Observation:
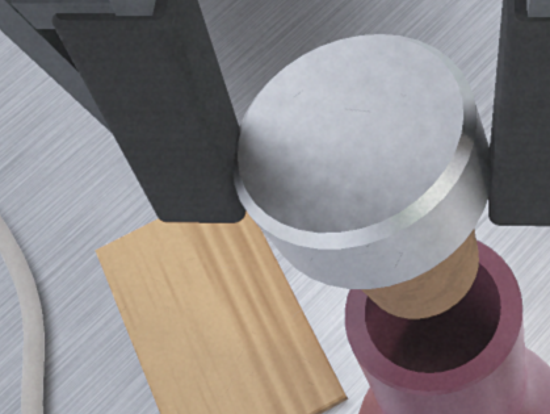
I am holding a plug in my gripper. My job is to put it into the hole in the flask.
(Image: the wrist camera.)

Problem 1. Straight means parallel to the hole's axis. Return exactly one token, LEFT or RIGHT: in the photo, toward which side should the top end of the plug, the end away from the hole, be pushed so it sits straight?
RIGHT
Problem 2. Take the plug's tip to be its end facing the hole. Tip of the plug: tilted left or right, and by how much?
Right by 7°
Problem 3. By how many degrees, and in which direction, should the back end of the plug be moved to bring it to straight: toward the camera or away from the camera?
2°, toward the camera
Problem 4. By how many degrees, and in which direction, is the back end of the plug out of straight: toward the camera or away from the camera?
2°, away from the camera
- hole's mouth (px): (432, 308)
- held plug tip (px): (420, 264)
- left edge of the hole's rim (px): (365, 325)
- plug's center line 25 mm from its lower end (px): (354, 141)
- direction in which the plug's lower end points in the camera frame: [0.25, 0.44, 0.86]
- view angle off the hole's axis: 25 degrees
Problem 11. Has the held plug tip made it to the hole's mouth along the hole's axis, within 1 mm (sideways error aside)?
no
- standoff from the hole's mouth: 12.4 mm
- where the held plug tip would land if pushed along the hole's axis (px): (432, 308)
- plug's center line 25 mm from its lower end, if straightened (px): (387, 138)
